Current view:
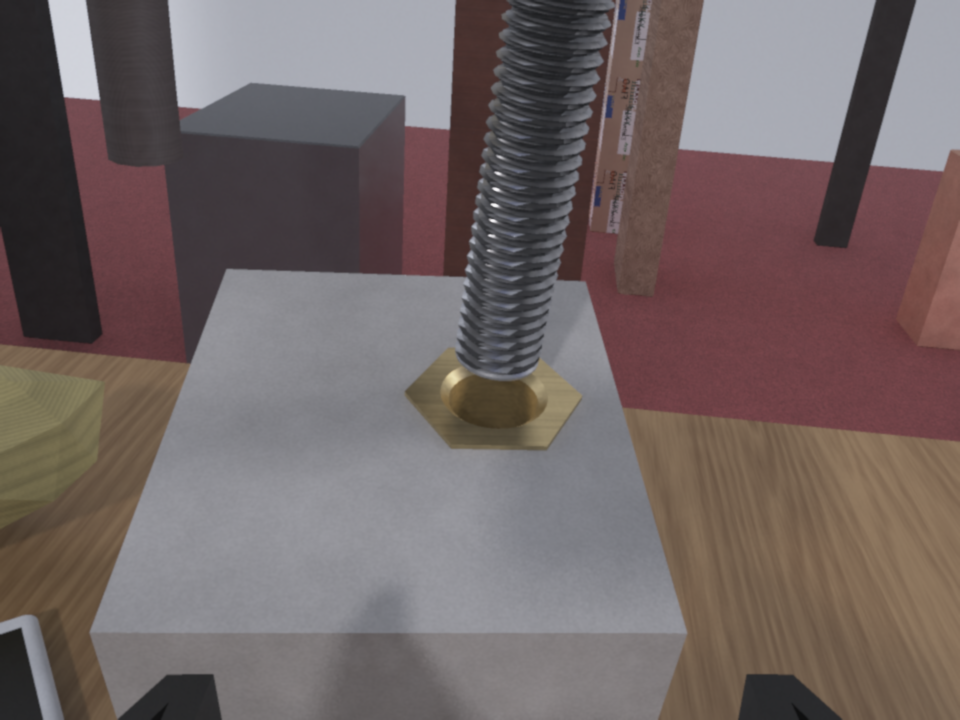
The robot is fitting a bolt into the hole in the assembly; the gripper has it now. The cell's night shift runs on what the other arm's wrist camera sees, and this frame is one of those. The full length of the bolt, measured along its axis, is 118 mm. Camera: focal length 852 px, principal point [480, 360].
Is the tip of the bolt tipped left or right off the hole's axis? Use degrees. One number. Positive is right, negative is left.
-4
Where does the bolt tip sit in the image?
[496, 357]
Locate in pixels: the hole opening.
[494, 393]
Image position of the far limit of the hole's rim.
[496, 366]
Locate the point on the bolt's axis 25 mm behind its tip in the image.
[513, 261]
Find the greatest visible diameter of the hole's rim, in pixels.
91
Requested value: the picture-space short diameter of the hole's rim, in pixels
56
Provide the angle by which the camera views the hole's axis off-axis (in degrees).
52
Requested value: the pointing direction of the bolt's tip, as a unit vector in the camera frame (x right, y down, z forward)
[-0.13, 0.82, 0.55]
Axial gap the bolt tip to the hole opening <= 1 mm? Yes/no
No
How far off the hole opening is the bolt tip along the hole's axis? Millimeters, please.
10.0 mm
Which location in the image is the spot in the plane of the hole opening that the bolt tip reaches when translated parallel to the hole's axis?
[493, 392]
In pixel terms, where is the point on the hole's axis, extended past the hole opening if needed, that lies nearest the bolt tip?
[497, 359]
